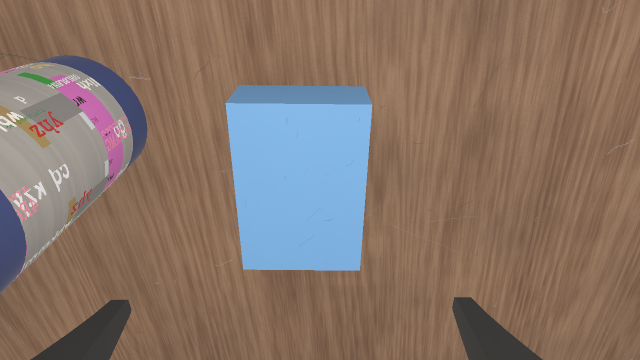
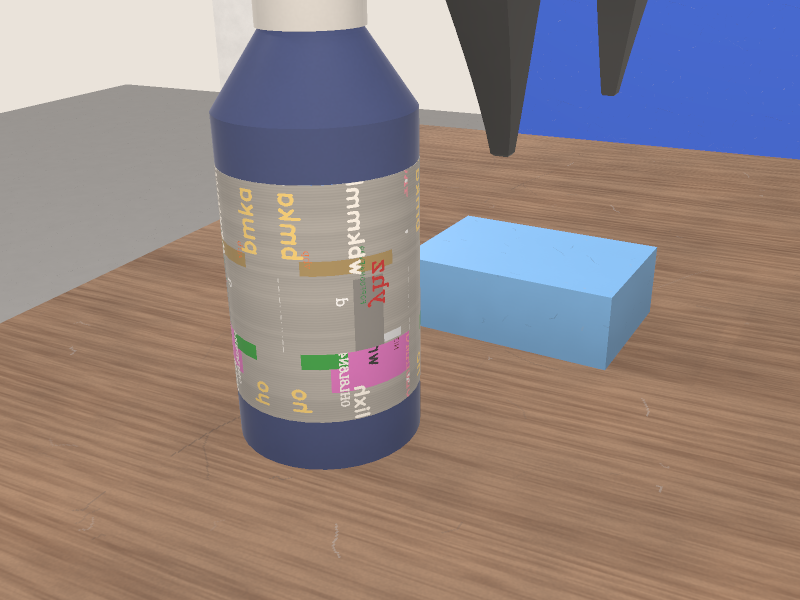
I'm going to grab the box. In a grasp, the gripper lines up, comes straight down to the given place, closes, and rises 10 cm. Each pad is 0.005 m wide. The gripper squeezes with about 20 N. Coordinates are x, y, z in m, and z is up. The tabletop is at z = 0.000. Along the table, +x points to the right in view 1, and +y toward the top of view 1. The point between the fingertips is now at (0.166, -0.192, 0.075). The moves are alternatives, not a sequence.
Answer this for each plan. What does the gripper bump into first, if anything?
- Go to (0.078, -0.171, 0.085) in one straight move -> The bottle
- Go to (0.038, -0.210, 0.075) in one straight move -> Nothing
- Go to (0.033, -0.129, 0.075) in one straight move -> The bottle
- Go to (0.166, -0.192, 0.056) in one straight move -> Nothing
